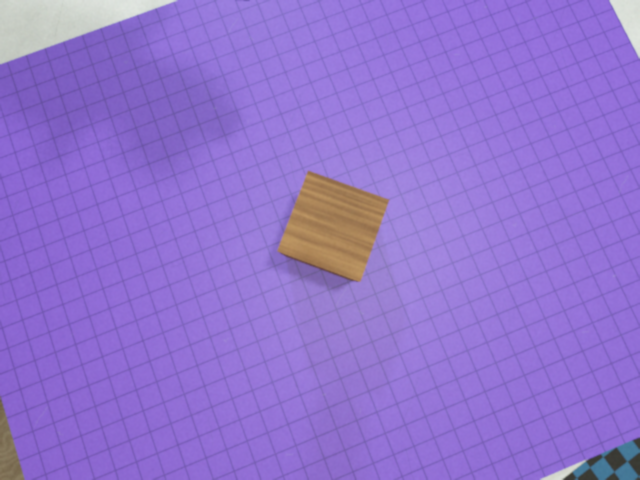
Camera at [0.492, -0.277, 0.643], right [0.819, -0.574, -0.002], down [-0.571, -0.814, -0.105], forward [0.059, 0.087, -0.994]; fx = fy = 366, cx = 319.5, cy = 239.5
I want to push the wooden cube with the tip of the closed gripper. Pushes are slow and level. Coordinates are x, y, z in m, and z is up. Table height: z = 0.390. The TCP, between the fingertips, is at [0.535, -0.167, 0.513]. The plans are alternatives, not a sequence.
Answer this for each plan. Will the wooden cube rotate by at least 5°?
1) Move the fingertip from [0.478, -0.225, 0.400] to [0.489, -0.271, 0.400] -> Yes
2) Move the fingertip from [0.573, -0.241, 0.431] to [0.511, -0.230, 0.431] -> Yes
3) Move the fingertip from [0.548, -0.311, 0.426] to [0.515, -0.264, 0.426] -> Yes
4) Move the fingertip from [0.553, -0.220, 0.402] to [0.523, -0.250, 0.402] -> No
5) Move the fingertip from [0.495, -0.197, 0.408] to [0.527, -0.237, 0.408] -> Yes
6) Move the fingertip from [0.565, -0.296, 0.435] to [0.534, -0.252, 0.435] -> Yes
